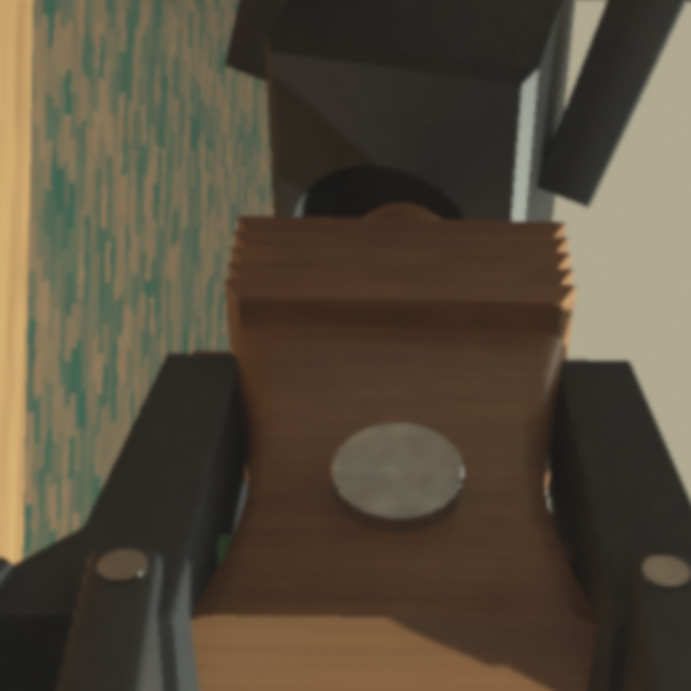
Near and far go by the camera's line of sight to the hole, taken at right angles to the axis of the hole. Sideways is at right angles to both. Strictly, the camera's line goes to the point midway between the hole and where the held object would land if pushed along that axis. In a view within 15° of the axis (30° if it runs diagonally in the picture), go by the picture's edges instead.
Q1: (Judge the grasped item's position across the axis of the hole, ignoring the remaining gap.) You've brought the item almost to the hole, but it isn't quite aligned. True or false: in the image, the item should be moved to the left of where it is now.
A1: True

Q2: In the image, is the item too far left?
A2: No

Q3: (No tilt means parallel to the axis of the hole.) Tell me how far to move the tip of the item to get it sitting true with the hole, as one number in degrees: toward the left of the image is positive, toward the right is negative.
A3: -13°

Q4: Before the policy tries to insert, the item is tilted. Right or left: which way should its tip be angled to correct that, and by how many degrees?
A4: Right, 13 degrees

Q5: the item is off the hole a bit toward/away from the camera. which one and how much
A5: toward, 5.7 mm

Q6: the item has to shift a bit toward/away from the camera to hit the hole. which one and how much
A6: away, 5.7 mm

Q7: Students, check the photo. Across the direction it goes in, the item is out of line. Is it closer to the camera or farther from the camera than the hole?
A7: Closer
